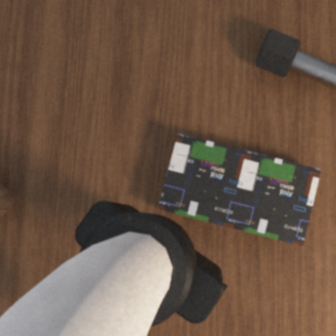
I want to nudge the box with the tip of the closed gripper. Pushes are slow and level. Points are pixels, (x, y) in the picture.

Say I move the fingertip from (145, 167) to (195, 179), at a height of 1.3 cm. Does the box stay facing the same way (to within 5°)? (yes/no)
yes
